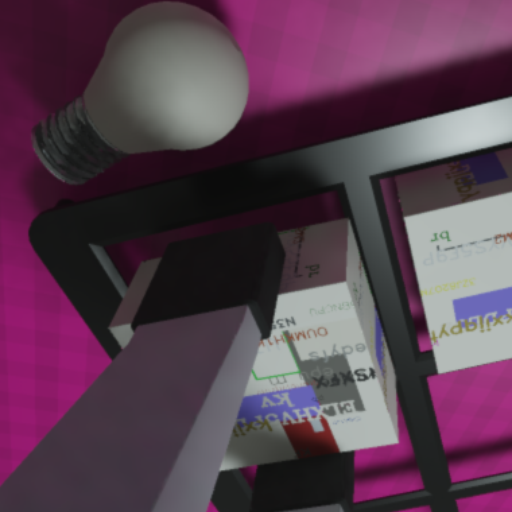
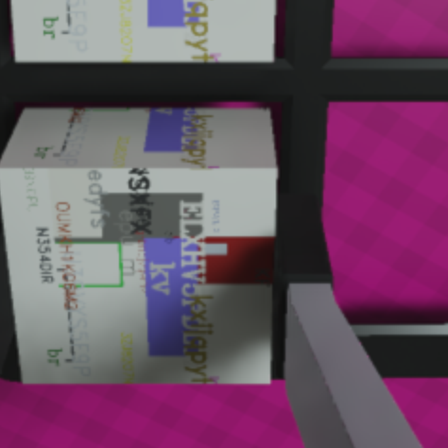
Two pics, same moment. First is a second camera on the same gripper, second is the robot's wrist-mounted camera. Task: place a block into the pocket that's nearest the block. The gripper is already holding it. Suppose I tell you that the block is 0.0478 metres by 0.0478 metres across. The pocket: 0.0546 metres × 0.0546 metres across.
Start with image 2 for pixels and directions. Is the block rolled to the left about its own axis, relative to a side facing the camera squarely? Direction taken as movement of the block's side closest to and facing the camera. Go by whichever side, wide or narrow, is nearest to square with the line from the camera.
yes

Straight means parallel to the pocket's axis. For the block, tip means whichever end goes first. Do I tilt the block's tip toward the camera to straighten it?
No.

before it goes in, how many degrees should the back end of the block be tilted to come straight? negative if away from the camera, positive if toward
+4.3°

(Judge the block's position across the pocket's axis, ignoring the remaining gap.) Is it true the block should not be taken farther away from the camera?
No

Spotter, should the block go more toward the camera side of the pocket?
No
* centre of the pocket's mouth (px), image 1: (258, 311)
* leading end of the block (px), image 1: (278, 320)
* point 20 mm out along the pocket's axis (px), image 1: (253, 369)
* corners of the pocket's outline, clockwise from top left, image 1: (101, 248), (337, 192), (387, 363), (197, 404)
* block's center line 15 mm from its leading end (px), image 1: (270, 364)
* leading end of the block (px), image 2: (150, 212)
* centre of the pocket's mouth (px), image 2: (150, 222)
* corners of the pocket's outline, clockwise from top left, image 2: (13, 103), (282, 103), (274, 328), (30, 330)
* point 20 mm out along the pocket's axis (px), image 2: (146, 275)
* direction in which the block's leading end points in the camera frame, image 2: [0.00, -0.40, 0.92]
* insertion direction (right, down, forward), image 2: [-0.03, -0.33, 0.94]
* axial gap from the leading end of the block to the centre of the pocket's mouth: 5 mm
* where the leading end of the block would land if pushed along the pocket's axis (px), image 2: (151, 200)
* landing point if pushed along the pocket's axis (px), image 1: (278, 308)
